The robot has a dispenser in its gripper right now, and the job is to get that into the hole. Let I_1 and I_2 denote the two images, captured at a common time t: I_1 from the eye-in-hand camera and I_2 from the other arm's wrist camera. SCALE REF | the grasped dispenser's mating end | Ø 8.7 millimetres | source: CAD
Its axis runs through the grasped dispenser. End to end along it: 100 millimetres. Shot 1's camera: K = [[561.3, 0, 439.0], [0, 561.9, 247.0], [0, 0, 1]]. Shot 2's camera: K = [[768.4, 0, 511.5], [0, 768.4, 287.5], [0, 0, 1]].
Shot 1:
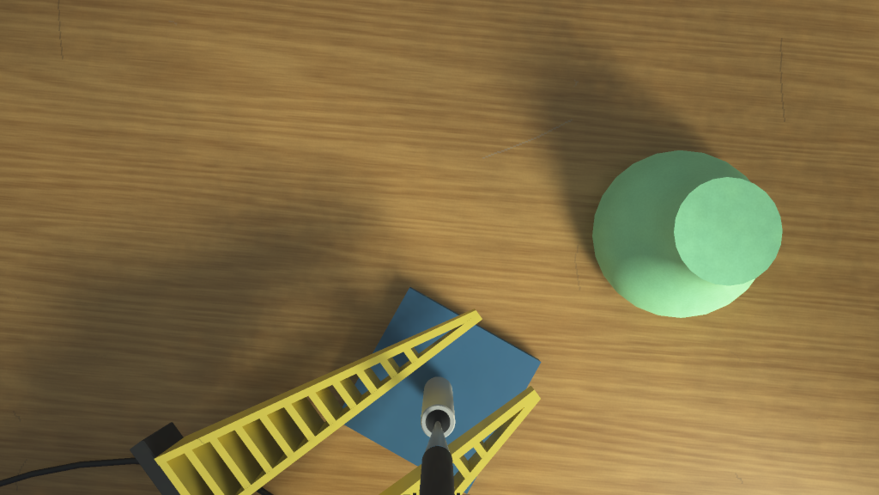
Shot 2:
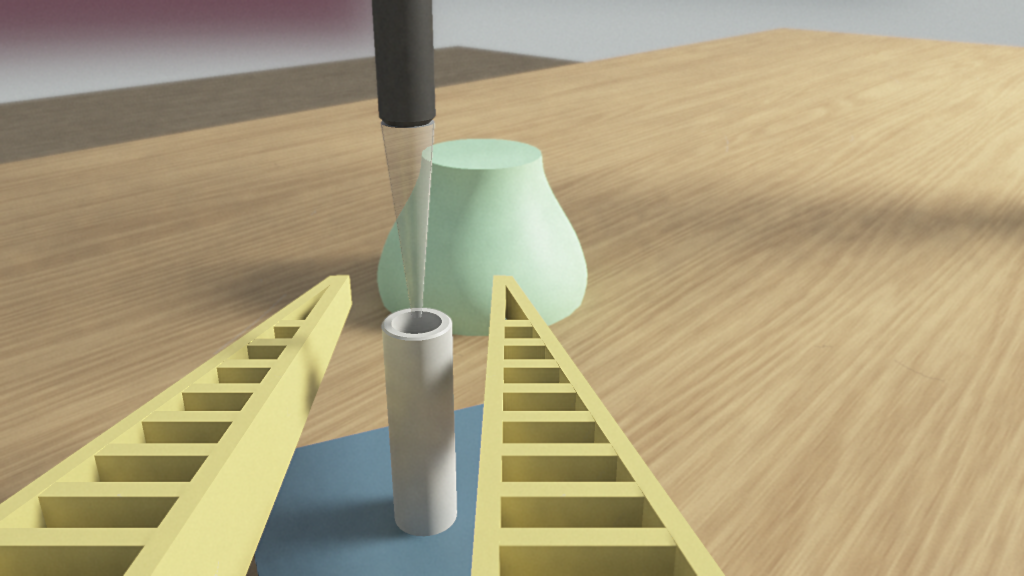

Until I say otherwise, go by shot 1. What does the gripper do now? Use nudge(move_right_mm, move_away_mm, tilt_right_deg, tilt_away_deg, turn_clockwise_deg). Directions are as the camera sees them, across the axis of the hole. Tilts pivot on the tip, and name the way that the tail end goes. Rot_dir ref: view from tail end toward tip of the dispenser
nudge(0.1, -0.1, 0, 0, 0)
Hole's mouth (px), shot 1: [437, 422]
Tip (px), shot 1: [437, 423]
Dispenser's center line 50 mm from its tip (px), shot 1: [437, 481]
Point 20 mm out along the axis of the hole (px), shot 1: [437, 441]
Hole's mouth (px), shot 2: [416, 322]
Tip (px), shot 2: [416, 316]
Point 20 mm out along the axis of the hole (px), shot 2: [411, 217]
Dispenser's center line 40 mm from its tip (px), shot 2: [406, 89]
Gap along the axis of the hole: 1 mm
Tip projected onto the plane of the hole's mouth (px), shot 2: [417, 322]
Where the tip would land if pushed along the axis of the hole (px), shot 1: [437, 422]
